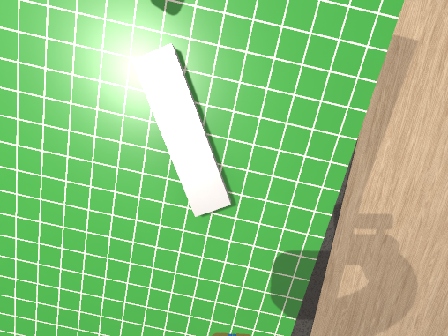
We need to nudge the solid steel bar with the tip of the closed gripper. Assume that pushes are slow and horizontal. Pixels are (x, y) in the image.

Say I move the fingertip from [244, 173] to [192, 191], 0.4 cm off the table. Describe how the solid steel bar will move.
It slides, and turns clockwise by about 30° (seen from above).
